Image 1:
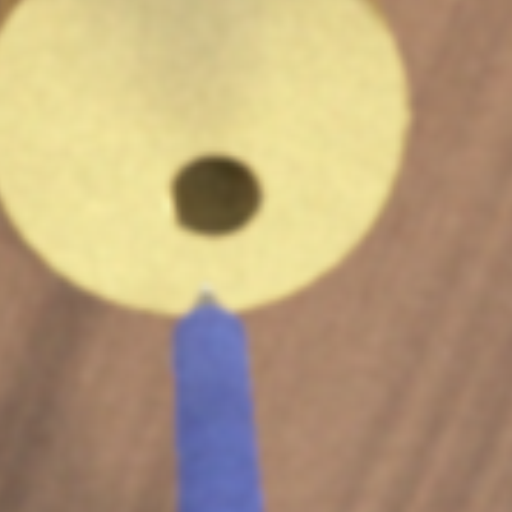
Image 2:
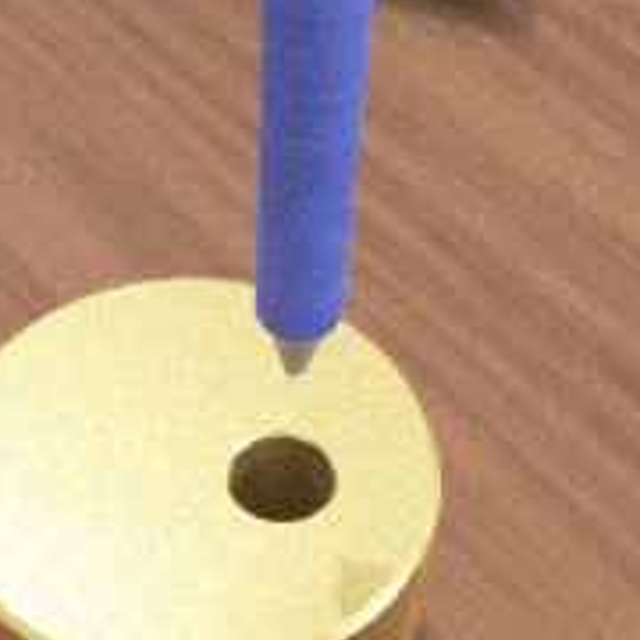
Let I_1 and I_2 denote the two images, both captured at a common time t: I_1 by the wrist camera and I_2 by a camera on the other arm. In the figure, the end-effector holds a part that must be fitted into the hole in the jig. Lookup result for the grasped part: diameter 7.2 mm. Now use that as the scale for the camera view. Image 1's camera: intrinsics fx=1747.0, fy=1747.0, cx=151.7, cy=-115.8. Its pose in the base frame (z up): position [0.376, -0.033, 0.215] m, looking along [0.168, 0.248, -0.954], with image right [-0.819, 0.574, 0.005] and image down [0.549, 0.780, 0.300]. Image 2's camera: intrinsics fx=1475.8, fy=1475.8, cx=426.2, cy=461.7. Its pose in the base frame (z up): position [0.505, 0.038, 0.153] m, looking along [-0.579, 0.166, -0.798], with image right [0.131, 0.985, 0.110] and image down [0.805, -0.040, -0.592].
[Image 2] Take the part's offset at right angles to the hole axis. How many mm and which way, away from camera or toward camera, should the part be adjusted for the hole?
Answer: 2 mm away from the camera.
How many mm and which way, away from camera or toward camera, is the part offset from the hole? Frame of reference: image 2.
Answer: 2 mm toward the camera.
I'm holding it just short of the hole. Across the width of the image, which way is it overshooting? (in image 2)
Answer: To the right.
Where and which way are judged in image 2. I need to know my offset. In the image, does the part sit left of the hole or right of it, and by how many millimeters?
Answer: Right of it, 1 mm
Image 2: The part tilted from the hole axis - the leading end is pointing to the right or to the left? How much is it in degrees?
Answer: 0 deg
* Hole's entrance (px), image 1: [215, 198]
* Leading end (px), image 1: [206, 287]
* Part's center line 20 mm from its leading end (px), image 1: [213, 399]
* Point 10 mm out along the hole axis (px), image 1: [218, 242]
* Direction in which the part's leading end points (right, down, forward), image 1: [0.00, -0.30, 0.95]
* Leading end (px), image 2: [294, 383]
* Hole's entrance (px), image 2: [281, 475]
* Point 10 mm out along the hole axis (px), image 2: [285, 411]
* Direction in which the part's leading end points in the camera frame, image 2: [-0.11, 0.59, 0.80]
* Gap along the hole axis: 17 mm
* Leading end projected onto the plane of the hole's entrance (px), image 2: [287, 494]
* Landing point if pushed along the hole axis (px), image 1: [200, 210]
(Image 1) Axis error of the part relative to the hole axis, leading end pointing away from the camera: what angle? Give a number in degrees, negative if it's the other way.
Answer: 0
